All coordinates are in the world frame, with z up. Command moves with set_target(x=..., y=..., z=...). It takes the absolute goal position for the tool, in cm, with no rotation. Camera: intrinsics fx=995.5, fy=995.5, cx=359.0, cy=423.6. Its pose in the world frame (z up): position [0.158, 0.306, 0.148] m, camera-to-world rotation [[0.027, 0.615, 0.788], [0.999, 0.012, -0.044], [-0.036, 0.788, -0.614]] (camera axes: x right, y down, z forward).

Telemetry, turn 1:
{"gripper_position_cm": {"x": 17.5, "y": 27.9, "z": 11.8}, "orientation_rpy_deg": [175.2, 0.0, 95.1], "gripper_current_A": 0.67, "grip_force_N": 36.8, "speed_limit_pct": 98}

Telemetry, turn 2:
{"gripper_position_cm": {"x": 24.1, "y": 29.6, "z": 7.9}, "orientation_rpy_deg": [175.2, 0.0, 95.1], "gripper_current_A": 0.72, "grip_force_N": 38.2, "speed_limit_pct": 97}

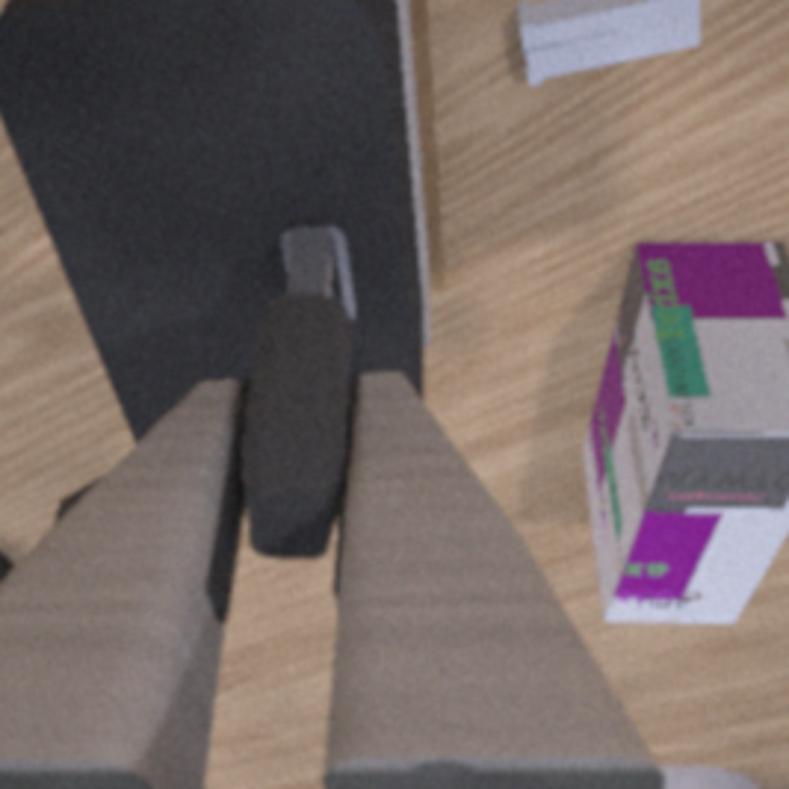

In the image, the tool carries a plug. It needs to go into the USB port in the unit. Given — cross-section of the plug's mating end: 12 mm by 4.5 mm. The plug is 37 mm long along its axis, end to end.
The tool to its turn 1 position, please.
set_target(x=17.5, y=27.9, z=11.8)

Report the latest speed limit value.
97%
